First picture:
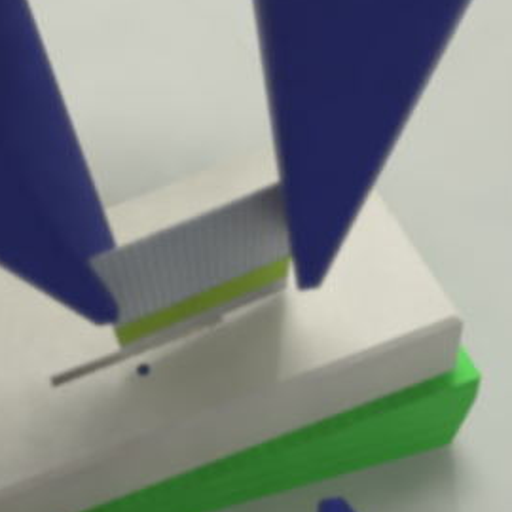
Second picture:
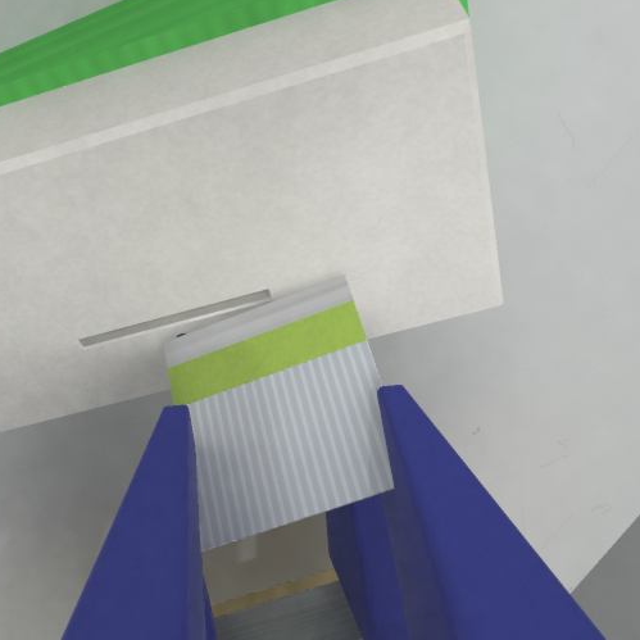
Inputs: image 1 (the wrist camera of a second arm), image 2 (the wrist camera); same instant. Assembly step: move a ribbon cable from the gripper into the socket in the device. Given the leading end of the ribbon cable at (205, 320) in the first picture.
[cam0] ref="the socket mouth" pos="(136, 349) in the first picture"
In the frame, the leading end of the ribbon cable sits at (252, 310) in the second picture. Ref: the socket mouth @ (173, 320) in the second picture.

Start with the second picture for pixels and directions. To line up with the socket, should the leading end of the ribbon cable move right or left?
left
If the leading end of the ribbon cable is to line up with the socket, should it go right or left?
left
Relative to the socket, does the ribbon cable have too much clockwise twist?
No.
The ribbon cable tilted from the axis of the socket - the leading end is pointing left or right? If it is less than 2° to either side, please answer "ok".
left
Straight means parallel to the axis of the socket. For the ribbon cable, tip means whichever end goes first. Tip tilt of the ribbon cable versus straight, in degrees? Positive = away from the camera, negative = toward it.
-11°
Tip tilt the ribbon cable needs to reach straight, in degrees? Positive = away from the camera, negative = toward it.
+11°
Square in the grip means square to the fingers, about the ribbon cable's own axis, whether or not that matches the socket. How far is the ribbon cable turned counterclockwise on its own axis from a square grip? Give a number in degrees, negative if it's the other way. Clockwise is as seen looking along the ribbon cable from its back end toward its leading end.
+18
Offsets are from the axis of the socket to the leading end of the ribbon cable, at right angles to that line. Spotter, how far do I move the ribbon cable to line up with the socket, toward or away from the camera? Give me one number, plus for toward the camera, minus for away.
-2.5 mm
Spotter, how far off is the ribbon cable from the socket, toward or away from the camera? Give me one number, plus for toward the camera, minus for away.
+2.5 mm
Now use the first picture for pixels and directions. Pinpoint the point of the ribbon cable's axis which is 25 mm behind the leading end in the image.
(196, 232)
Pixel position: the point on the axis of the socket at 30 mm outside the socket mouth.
(71, 213)
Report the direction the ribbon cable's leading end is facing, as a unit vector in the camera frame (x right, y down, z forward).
[0.07, 0.36, 0.93]
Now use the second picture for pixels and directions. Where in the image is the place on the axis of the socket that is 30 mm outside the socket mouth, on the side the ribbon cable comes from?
(174, 522)
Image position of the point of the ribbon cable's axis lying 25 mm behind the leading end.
(297, 489)
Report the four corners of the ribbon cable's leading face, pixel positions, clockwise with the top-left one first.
(166, 341), (341, 276), (342, 278), (168, 343)
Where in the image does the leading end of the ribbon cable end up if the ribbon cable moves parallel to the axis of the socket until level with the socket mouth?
(252, 302)
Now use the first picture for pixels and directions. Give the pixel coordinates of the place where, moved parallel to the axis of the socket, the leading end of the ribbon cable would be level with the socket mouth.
(207, 326)
